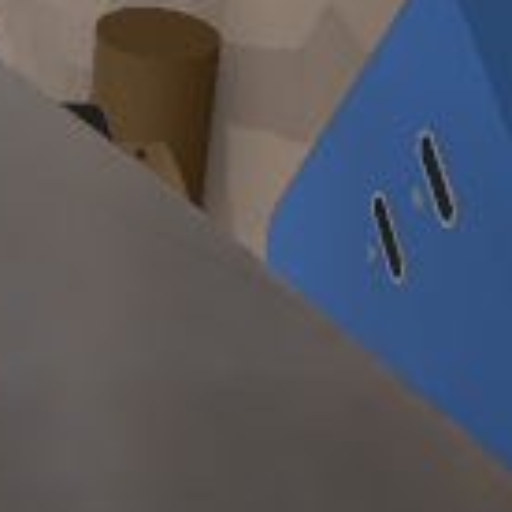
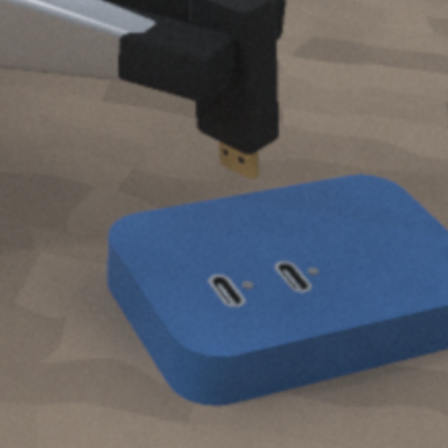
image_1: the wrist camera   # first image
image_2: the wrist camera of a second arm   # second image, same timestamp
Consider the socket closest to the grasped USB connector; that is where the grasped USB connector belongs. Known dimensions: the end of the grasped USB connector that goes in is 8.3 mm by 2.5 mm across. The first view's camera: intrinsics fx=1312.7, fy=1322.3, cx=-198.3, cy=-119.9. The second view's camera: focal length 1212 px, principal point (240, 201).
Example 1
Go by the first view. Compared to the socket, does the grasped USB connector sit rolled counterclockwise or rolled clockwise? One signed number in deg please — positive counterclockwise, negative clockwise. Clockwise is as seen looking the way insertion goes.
20
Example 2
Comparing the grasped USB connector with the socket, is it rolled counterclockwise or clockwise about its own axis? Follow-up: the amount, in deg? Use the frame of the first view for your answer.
counterclockwise, 20°
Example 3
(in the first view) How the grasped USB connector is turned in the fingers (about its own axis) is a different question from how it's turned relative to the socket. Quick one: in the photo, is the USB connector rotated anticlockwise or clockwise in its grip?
It's rotated clockwise in its grip.
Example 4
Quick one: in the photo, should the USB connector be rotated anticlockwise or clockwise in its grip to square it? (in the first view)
It should be rotated anticlockwise in its grip.
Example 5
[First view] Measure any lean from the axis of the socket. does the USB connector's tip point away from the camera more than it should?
yes
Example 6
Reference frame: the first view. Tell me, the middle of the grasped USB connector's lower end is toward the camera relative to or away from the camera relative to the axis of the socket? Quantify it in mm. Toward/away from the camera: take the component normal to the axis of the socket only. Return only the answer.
0.0 mm
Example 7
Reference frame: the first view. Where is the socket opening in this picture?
(436, 177)
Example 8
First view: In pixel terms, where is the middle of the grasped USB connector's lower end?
(176, 179)
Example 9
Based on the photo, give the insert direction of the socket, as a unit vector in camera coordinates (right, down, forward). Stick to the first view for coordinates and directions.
[1.00, 0.00, 0.00]
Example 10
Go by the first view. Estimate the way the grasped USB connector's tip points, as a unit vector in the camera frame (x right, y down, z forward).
[0.99, 0.09, 0.11]
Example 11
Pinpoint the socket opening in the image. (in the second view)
(226, 290)
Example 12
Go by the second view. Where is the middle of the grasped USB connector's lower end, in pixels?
(239, 169)
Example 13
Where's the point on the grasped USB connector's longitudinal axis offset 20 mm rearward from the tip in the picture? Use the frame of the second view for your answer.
(234, 64)
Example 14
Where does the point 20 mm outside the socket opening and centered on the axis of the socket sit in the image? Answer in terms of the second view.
(236, 195)
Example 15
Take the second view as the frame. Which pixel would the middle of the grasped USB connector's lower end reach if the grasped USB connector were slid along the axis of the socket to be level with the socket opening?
(226, 290)
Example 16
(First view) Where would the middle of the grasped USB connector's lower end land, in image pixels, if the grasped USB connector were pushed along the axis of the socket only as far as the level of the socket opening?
(436, 178)
